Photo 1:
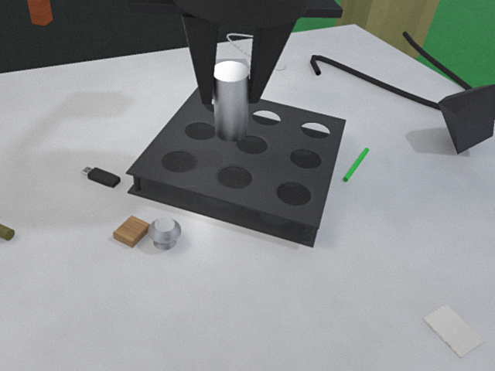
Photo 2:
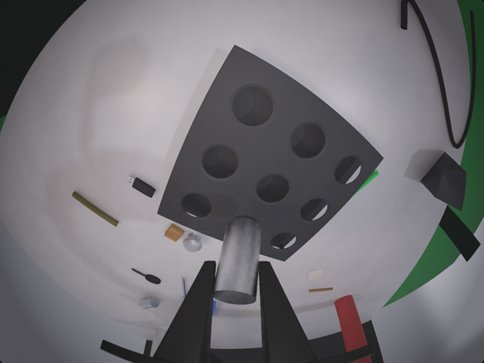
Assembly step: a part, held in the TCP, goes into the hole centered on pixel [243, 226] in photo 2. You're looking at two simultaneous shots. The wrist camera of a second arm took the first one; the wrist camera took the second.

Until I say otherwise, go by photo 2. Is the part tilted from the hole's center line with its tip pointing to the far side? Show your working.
Tip at (243, 229)
50 mm back along its center line: (233, 297)
If it were straight, that would be at (244, 295)
The difference has a component of 2.6 px to the far side
At about 0.71 px/mm, that's 2.6 / 0.71 = 3.7 mm
Its tail end leans asin(3.7 / 50) = 4° that way, so its tip points to the near side
Answer: no

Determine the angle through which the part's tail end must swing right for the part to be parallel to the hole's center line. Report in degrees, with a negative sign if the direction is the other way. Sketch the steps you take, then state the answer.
Tip at (243, 229)
50 mm back along its center line: (233, 297)
If it were straight, that would be at (244, 295)
The difference has a component of 10.2 px left
At about 1.89 px/mm, that's 10.2 / 1.89 = 5.4 mm
Its tail end leans asin(5.4 / 50) = 6° that way, so its tip points right
Answer: 6

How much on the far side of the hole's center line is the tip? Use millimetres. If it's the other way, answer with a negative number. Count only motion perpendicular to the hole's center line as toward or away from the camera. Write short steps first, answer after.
Photo 2: tip at (243, 229), hole at (243, 226)
Photo 1: tip at (231, 131), hole at (235, 176)
Let g be the gap along the axis, d the offset away from photo 2's camera, and s the offset to the right in photo 2
s ≈ -0.1 mm
In photo 2 it looks 1.8 mm out along the axis: 0.71 g + 0.71 d = 1.8
In photo 1 it looks 32.9 mm out along the axis: 0.77 g - 0.61 d + 0.18 s = 32.9
Solving: g = 25.0 mm, d = -22.4 mm
Answer: -22.4
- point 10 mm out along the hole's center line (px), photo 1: (236, 165)
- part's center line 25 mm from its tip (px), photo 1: (231, 103)
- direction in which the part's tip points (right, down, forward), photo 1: [-0.02, 0.69, 0.72]
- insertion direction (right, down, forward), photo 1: [-0.11, 0.75, 0.65]
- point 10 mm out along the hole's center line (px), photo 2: (243, 235)
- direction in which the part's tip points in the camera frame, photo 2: [0.11, -0.58, 0.81]
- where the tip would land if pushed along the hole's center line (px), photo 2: (243, 207)
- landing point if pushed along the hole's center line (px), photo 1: (228, 157)

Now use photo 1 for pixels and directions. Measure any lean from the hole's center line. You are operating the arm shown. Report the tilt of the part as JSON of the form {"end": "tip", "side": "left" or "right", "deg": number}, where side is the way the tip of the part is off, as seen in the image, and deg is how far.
{"end": "tip", "side": "right", "deg": 5}

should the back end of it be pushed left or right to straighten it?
right
